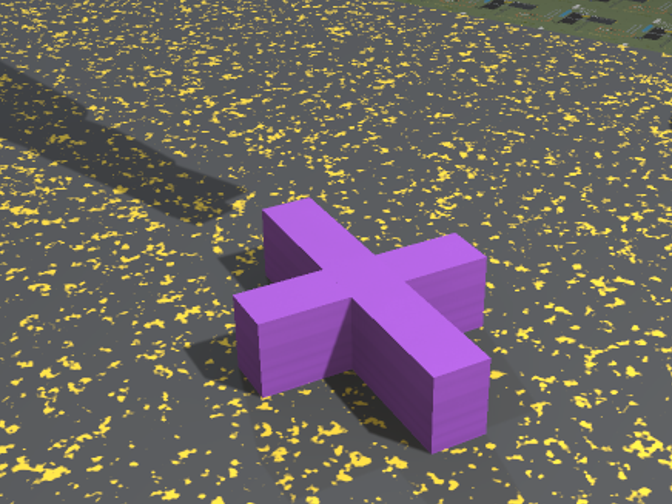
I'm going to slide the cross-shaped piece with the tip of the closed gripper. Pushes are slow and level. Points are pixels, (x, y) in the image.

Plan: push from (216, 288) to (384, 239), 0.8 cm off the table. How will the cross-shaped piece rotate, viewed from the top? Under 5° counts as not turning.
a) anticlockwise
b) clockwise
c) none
b
